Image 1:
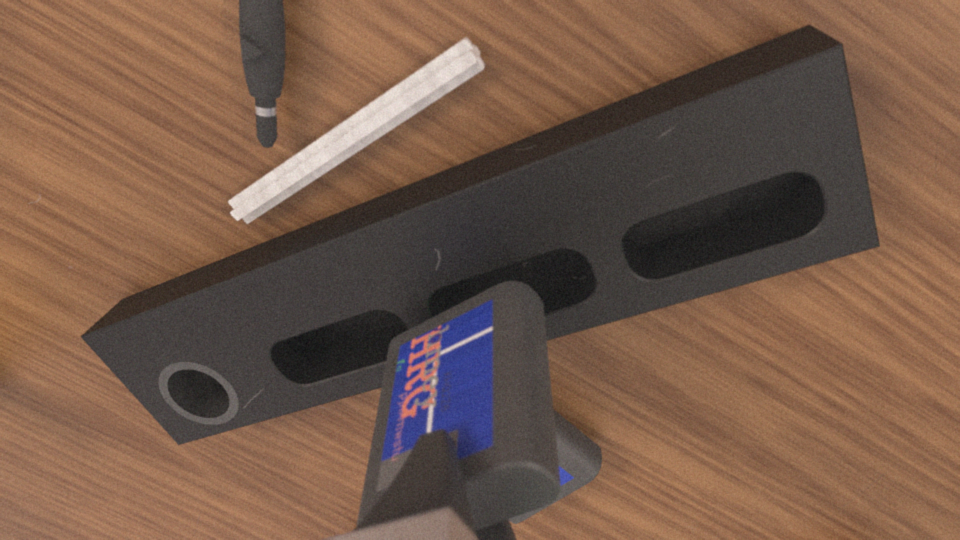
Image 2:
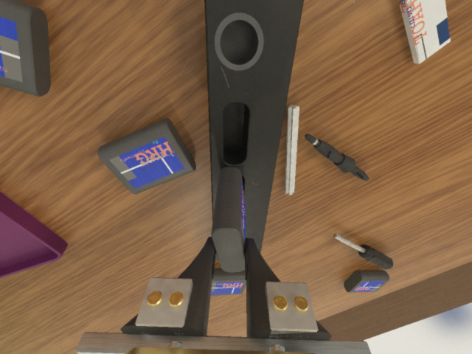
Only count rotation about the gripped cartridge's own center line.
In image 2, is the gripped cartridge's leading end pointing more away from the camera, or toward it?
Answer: Away
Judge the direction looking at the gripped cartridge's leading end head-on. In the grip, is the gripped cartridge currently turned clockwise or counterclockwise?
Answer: Clockwise
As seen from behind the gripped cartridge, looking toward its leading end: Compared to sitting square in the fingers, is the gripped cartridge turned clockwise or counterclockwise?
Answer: Counterclockwise
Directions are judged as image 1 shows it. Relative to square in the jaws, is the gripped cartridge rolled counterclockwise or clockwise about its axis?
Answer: Counterclockwise
